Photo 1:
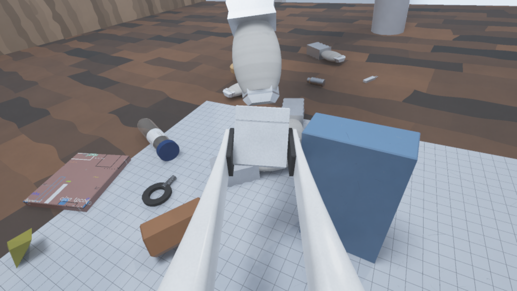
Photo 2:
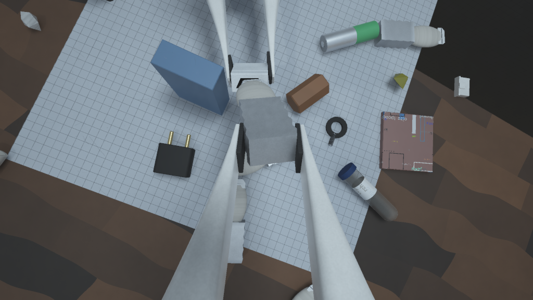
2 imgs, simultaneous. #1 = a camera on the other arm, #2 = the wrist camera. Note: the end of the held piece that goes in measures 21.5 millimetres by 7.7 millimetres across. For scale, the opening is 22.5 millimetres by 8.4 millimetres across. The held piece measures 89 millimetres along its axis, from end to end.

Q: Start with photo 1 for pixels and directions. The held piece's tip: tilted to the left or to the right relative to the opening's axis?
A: right

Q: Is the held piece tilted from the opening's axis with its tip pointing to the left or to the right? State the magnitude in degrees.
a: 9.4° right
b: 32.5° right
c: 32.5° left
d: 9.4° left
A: a

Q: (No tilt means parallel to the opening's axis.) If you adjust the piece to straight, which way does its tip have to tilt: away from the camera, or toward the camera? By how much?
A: Away from the camera, 5.3 degrees
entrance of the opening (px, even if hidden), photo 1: (263, 108)
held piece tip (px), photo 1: (261, 103)
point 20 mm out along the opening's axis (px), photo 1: (265, 73)
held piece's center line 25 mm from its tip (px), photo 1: (256, 60)
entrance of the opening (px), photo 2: (249, 83)
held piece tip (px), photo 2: (251, 82)
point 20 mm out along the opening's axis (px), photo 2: (248, 92)
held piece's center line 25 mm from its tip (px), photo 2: (255, 96)
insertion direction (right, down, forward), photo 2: [-0.01, -0.55, 0.84]
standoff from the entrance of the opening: 0.28 cm
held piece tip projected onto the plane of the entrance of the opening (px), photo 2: (251, 81)
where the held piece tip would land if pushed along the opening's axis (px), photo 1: (261, 108)

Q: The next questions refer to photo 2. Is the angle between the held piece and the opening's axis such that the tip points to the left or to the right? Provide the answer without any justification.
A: left

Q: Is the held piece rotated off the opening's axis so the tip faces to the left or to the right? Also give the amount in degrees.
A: 10.5° left
